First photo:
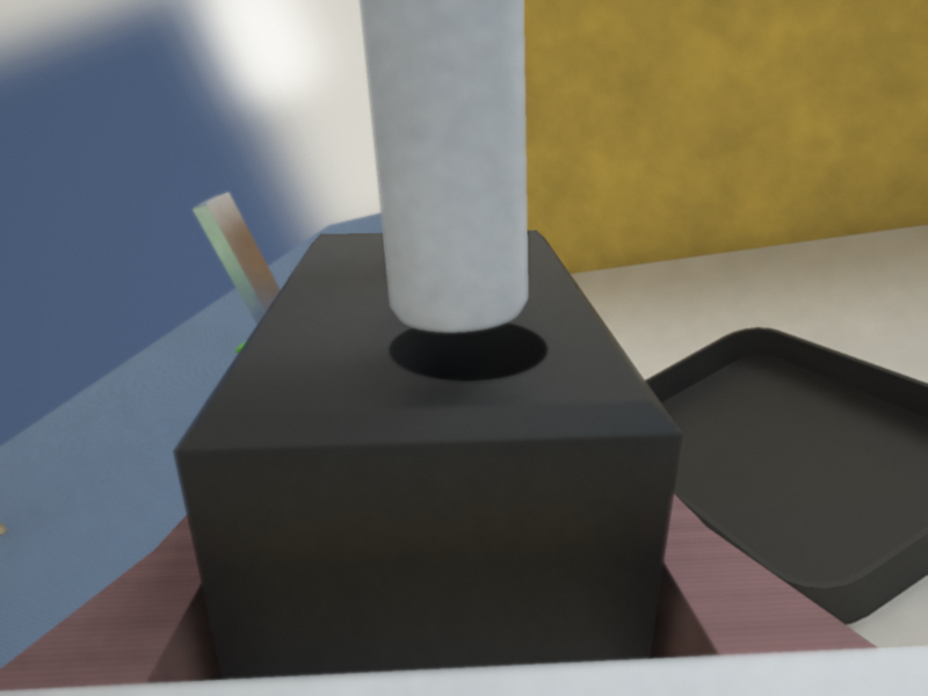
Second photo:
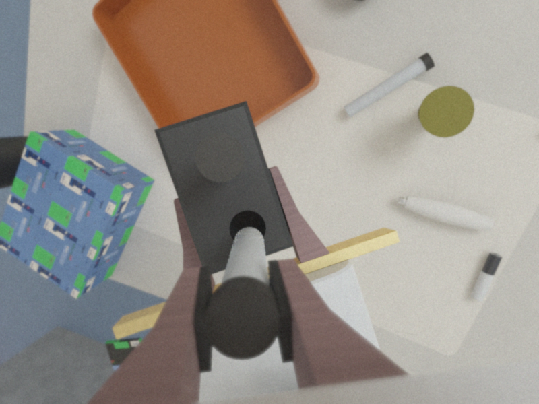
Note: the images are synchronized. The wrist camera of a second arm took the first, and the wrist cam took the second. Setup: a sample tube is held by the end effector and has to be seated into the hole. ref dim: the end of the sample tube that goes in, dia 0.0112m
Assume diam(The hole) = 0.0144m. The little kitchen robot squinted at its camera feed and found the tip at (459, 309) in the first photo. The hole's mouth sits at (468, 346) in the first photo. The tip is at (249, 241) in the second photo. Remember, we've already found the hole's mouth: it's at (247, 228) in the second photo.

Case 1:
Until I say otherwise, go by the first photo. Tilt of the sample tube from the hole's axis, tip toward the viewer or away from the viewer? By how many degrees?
toward, 1 degree
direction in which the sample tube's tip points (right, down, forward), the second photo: [-0.04, -0.08, 1.00]
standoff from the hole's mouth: 5.1 mm
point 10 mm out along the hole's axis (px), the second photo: (248, 232)
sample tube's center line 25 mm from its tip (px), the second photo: (247, 256)
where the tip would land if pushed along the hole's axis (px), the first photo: (460, 365)
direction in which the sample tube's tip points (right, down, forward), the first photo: [0.05, 0.92, 0.38]
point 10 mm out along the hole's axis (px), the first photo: (467, 237)
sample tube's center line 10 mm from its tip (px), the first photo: (452, 184)
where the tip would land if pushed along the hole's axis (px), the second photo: (248, 238)
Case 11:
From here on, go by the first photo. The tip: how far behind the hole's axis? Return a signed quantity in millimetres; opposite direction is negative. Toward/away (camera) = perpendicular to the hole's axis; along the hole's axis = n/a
-4.1
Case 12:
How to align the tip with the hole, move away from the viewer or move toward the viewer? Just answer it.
away
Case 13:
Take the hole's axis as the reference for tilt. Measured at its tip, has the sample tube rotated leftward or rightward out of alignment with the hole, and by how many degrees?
Rightward, 3°
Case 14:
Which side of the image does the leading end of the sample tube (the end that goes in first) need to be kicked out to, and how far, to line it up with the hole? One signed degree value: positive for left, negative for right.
3°
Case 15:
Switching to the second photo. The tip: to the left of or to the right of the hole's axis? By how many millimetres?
right, 0.3 mm
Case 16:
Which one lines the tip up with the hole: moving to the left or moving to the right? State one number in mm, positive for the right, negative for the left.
-0.3
